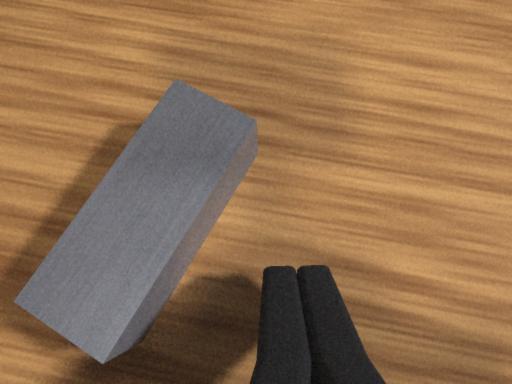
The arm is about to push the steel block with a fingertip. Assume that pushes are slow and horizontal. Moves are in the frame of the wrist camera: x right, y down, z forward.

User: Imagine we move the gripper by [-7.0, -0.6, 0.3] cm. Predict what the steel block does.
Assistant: It slides, and turns clockwise by about 40° (seen from above).

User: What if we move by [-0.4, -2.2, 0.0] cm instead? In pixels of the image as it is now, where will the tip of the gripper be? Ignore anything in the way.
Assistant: [280, 220]

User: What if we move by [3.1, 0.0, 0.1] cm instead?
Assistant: [396, 292]

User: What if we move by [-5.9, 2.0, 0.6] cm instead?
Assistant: [105, 351]

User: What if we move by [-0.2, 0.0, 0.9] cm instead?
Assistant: [287, 285]
